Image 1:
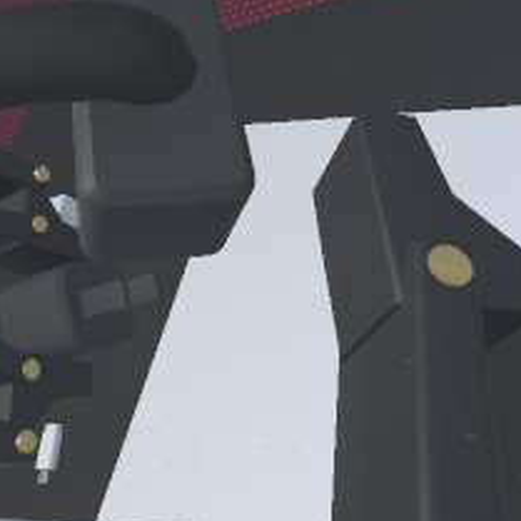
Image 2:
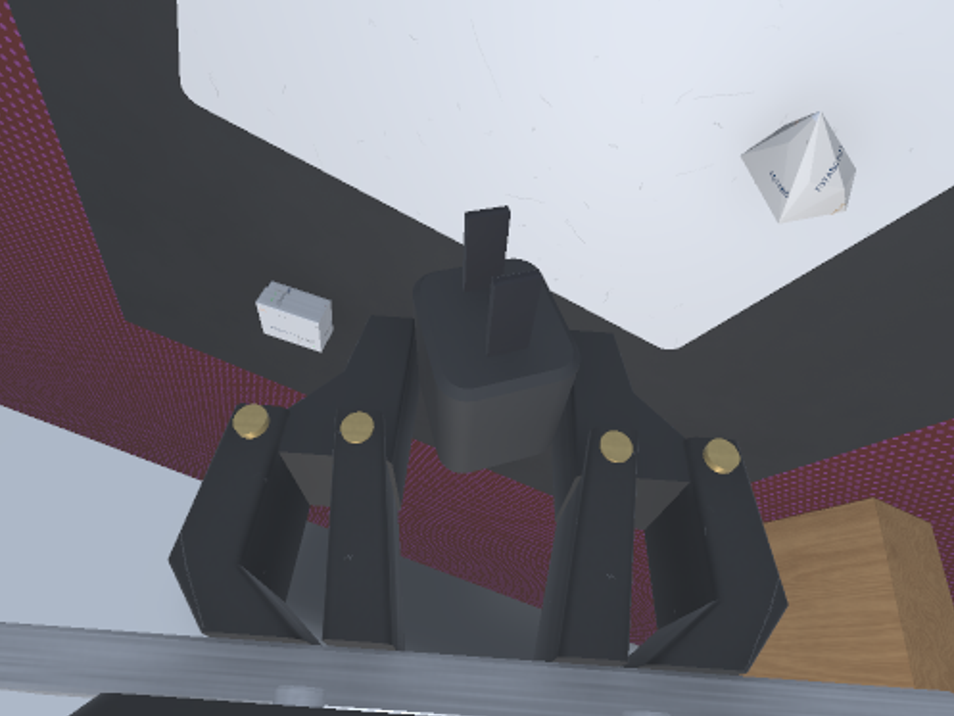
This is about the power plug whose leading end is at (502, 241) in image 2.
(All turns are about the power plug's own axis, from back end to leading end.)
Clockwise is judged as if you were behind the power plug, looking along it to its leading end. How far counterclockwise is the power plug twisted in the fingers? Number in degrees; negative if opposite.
-19.5
